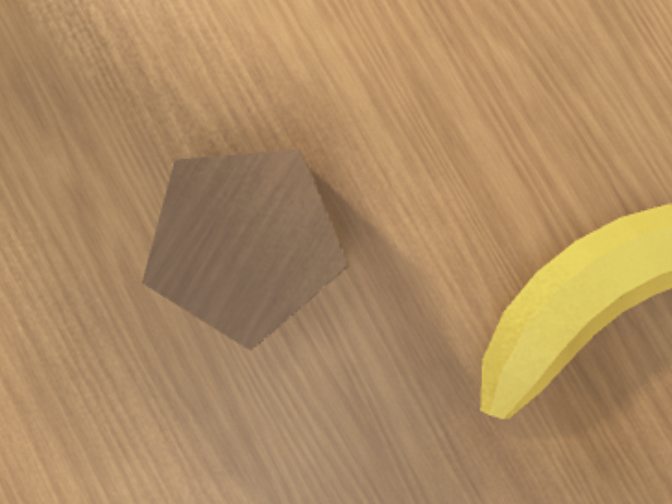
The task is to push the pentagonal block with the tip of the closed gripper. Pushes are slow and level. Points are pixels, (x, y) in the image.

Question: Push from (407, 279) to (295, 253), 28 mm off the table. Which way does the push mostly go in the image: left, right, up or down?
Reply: left

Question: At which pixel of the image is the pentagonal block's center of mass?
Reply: (251, 242)

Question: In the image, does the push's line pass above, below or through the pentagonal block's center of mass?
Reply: Through it

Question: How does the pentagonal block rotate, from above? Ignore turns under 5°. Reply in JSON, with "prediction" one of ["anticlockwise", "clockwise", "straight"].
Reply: {"prediction": "straight"}
